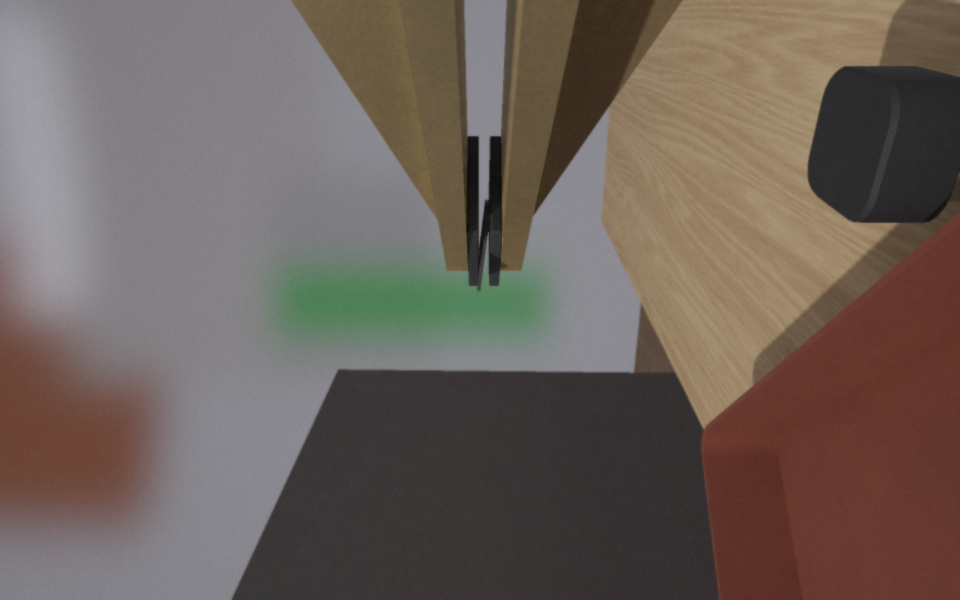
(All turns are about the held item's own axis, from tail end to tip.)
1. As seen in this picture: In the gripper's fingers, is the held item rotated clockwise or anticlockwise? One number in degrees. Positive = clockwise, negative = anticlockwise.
7
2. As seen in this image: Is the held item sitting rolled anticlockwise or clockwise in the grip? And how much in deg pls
clockwise, 7°
